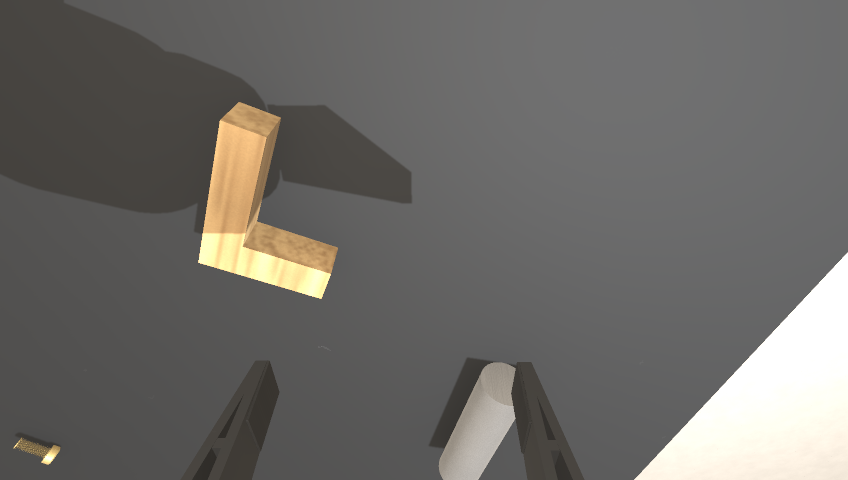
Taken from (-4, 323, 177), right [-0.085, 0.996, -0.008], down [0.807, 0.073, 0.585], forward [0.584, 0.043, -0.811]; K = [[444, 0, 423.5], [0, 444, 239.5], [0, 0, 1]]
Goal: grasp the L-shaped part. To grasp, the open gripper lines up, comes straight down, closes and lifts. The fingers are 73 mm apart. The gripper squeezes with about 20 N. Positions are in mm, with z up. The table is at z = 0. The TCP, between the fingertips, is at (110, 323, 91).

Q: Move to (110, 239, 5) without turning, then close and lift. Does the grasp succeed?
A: Yes.

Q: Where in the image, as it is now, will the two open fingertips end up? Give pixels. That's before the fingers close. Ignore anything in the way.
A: (140, 208) and (300, 208)
